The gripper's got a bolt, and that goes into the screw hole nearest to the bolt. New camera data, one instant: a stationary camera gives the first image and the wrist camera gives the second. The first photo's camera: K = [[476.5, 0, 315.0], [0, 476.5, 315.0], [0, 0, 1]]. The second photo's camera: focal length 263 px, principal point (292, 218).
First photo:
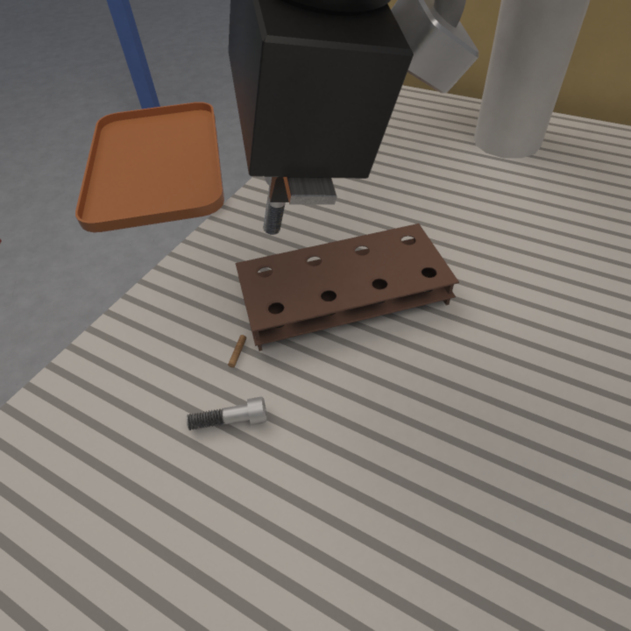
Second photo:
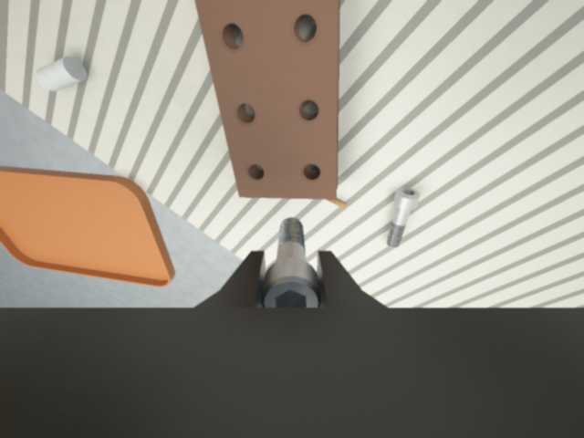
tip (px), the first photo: (271, 228)
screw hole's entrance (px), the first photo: (276, 307)
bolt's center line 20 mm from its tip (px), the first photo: (275, 207)
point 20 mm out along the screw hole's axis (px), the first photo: (273, 289)
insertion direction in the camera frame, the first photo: [0.05, 0.66, 0.75]
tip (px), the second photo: (291, 227)
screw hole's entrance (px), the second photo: (311, 172)
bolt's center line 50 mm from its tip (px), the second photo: (291, 293)
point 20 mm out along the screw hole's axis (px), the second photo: (307, 185)
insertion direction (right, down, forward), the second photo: [0.19, -0.56, 0.81]
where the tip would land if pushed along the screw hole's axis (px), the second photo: (311, 165)
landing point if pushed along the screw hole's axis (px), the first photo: (282, 305)

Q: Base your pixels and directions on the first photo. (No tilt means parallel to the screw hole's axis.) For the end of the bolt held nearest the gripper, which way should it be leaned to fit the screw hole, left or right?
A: left

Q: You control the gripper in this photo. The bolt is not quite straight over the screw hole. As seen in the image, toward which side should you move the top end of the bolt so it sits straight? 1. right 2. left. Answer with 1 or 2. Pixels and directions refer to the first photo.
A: 2

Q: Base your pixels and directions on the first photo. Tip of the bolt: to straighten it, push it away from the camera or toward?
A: Toward

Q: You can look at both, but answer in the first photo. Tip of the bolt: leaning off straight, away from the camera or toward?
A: Away
